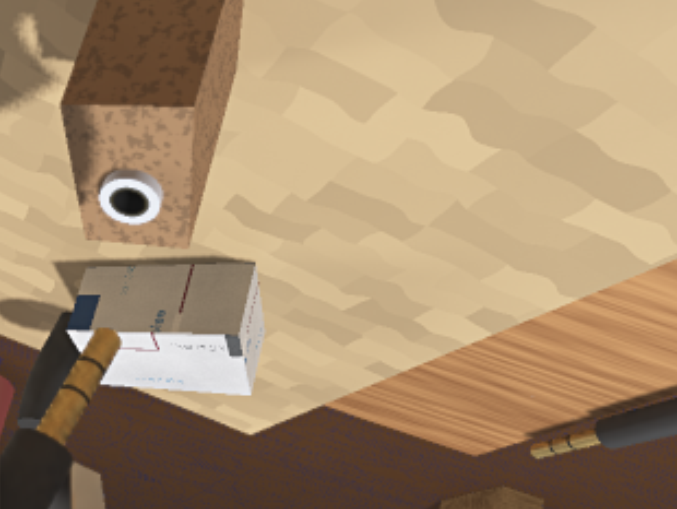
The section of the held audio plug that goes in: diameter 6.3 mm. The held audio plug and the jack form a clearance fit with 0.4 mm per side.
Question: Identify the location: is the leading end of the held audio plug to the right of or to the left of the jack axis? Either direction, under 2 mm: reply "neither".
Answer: Right

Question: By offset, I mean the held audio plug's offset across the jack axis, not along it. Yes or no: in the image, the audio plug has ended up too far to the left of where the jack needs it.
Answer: No

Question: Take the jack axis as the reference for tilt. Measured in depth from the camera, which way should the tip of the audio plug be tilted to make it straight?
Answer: Toward the camera

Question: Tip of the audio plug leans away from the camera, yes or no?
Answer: Yes

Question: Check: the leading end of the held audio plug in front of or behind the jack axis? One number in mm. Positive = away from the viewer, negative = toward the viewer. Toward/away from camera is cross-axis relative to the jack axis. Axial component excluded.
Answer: 4.4

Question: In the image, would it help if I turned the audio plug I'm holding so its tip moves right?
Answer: No

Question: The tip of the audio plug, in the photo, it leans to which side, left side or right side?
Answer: right
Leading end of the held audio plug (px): (109, 335)
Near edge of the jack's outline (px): (132, 190)
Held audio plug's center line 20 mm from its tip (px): (66, 408)
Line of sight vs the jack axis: 50 degrees
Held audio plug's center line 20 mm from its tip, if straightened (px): (84, 421)
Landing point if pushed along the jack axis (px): (143, 220)
